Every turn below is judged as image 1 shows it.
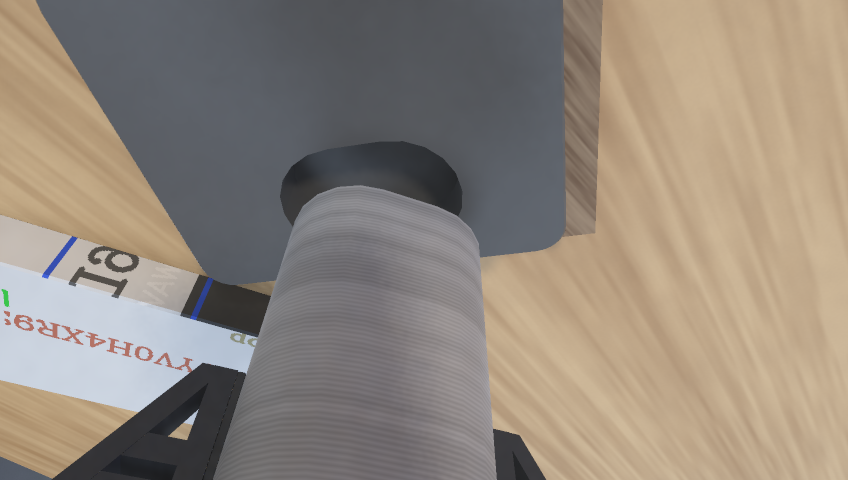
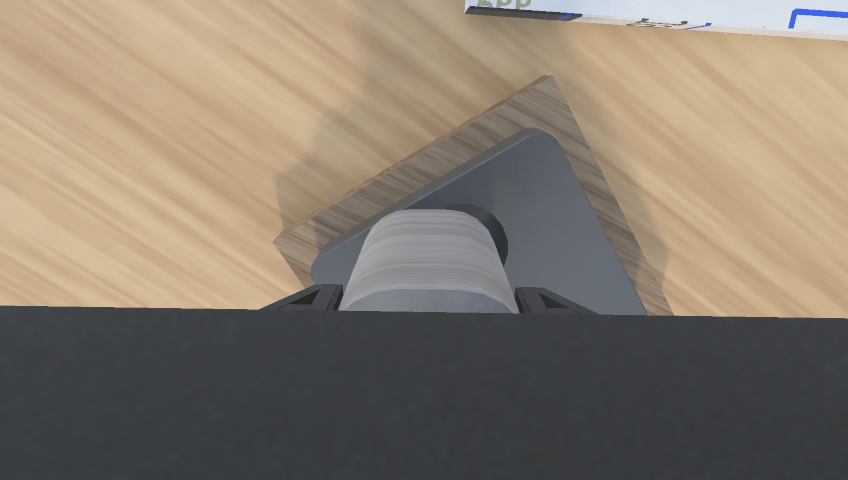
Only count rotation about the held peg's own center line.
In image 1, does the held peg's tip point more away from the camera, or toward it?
away
